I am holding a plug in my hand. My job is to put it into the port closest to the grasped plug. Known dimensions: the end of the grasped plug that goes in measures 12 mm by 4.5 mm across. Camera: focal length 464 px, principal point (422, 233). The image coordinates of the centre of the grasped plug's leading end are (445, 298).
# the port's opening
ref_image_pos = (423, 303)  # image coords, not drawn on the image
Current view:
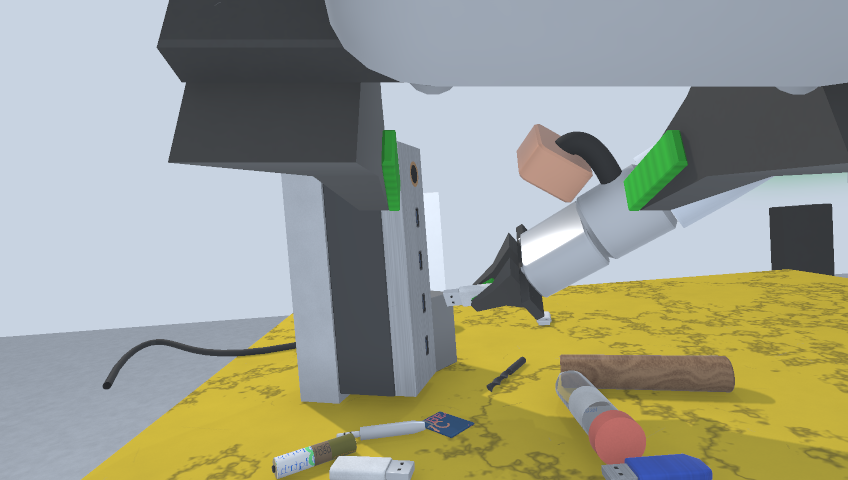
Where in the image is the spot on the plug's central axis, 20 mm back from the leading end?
(472, 295)
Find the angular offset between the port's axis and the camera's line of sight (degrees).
72°
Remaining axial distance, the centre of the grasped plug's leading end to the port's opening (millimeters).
18 mm
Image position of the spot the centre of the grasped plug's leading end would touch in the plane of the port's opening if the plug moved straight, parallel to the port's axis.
(421, 298)
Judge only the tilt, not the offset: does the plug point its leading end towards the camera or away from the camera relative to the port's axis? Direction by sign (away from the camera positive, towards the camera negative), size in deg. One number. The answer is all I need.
+1
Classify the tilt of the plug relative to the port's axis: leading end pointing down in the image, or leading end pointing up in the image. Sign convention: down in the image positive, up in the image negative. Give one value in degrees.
+5
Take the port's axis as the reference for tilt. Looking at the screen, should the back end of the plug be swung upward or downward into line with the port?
downward
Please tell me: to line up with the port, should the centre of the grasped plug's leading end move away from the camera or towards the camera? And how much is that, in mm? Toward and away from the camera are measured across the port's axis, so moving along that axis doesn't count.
Hard to tell from this view: somewhere between 2 mm away and 12 mm away. I'd look again from closer, or from another side.
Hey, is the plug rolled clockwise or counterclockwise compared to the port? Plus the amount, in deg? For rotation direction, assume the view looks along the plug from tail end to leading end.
Can't tell exactly from this view: probably between 11° counterclockwise and 39° counterclockwise. A closer look or another angle would help.
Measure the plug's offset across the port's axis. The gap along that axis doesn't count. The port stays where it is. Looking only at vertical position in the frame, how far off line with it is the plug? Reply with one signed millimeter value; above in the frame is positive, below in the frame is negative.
+3 mm
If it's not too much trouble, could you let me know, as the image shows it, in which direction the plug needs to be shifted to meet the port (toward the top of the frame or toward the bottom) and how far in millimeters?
Toward the bottom of the frame, 3 mm
